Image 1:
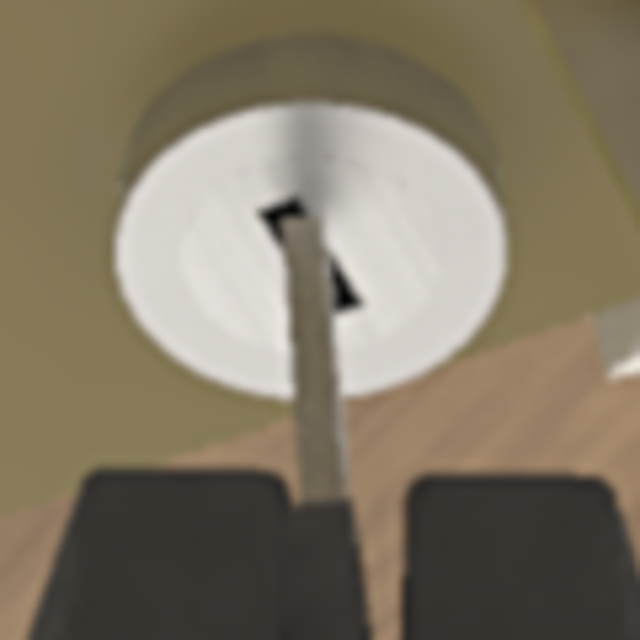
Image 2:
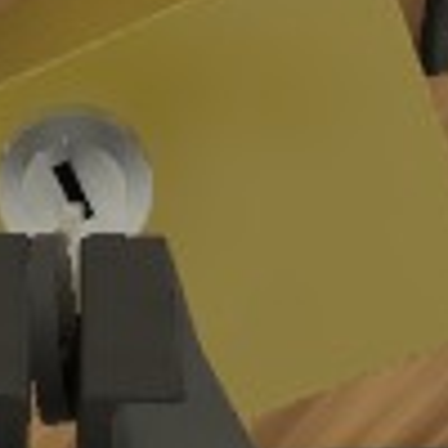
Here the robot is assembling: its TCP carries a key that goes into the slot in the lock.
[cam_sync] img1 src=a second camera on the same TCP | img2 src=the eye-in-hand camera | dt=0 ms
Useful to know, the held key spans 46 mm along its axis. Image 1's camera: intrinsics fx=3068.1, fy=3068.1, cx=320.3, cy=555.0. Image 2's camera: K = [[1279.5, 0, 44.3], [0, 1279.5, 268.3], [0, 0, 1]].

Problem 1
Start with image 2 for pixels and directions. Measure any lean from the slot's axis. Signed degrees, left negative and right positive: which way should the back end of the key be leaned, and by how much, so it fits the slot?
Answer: +3°

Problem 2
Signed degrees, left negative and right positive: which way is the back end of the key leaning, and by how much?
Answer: -3°

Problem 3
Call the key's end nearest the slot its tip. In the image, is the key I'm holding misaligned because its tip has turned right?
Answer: Yes

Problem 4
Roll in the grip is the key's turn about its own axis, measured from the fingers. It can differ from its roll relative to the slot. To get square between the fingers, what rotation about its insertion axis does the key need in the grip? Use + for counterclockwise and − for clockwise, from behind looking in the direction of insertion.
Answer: -6°

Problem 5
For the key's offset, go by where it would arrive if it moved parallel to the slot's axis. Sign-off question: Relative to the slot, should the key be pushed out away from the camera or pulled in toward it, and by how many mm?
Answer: In toward the camera, 2.6 mm

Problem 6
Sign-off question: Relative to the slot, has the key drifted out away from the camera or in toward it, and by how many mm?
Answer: Out away from the camera, 2.6 mm

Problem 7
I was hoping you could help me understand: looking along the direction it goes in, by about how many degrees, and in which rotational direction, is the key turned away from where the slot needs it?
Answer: 19° clockwise

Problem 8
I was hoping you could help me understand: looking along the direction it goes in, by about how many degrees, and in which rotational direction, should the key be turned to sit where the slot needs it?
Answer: 19° counterclockwise

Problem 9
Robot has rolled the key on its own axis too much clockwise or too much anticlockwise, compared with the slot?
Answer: clockwise
